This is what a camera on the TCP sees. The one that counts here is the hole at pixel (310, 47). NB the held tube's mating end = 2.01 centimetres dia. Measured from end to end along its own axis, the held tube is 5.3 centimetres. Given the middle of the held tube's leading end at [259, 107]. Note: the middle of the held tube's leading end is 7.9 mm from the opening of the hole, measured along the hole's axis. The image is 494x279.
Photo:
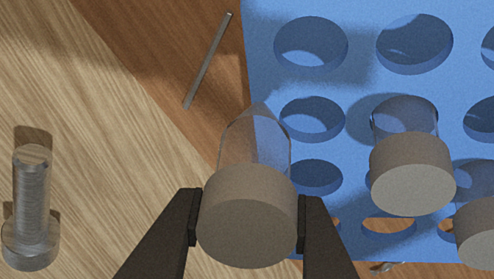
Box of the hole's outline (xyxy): [273, 16, 348, 76]
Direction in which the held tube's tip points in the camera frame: [0.05, -0.63, 0.78]
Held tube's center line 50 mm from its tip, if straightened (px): [244, 244]
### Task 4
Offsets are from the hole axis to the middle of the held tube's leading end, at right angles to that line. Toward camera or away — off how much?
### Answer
18.2 mm away from the camera.
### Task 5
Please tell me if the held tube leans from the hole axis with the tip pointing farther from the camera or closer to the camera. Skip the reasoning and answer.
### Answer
Farther
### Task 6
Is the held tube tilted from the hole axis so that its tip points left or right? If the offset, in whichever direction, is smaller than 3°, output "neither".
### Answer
neither
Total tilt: 8°
